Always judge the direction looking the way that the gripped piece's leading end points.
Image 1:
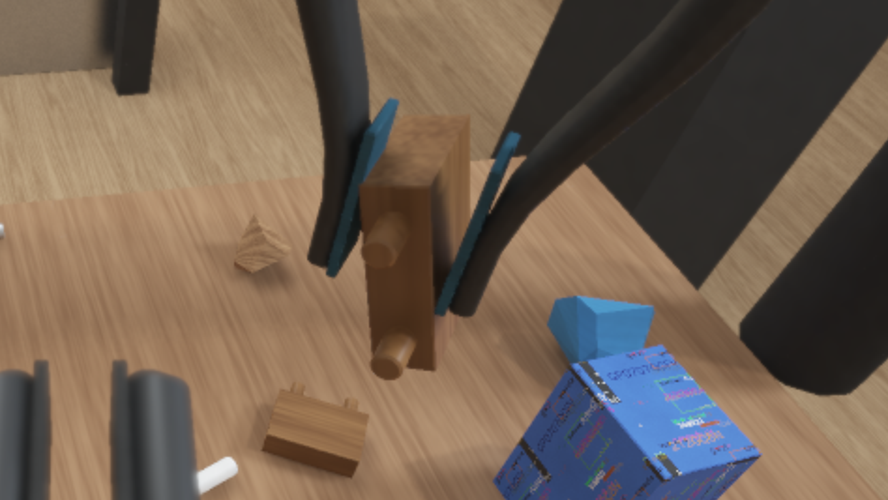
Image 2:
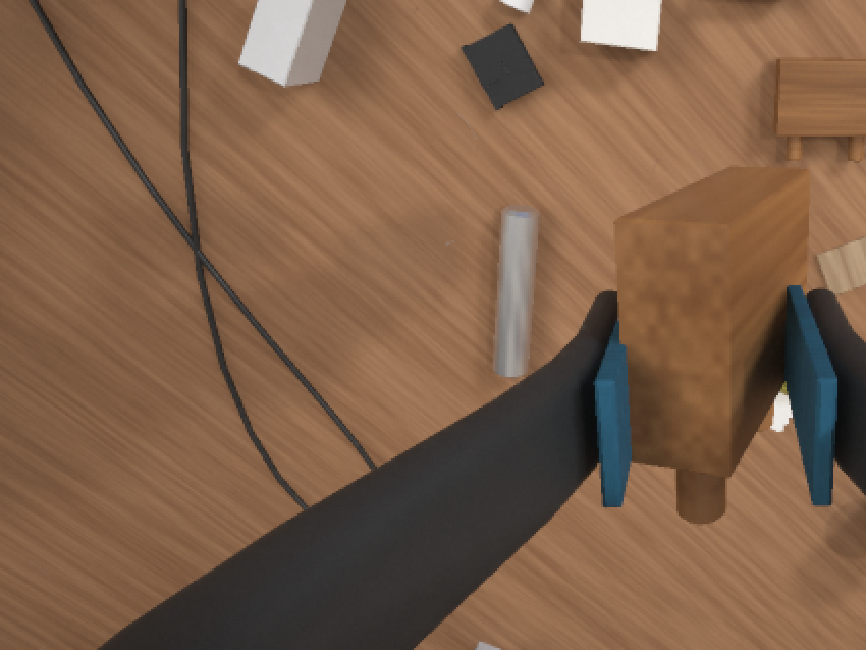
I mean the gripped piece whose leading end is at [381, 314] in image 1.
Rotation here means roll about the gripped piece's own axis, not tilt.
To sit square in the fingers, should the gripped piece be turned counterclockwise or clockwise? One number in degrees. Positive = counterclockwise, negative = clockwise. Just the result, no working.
18
